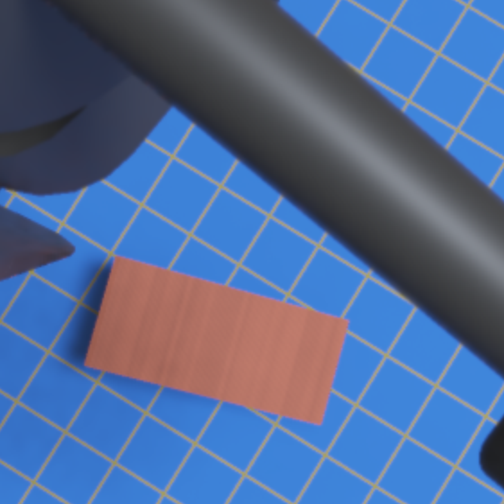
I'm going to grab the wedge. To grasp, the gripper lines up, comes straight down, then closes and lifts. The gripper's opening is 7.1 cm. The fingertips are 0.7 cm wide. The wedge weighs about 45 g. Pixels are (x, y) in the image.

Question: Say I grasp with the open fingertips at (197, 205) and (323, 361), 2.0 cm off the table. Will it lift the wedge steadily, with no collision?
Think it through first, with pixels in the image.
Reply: Way in: clear.
Between the pads: nothing. They close 0.8 cm short of it.
Answer: No
